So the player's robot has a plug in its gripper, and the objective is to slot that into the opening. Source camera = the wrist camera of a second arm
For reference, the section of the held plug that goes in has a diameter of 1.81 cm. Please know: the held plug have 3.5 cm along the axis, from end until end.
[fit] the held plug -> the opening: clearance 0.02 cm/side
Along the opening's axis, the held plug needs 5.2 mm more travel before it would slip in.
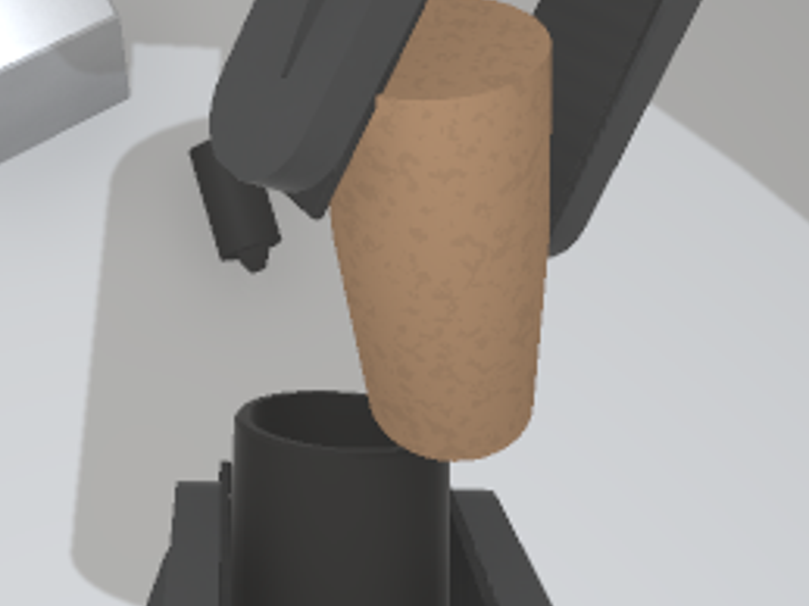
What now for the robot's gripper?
Tilt the plug's back end 4.6 degrees right and 30.8 degrees to the far side, pivoting on its tip. Shift the plug 10 mm left and 9 mm to the far side. Then push it straight in.
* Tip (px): (449, 392)
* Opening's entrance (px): (341, 418)
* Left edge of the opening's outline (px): (248, 410)
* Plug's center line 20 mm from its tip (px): (437, 198)
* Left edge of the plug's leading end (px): (368, 391)
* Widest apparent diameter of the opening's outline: 189 px
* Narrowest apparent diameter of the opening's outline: 54 px
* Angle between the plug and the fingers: 36.6 degrees
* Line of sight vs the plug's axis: 46.2 degrees
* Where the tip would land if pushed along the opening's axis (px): (449, 457)
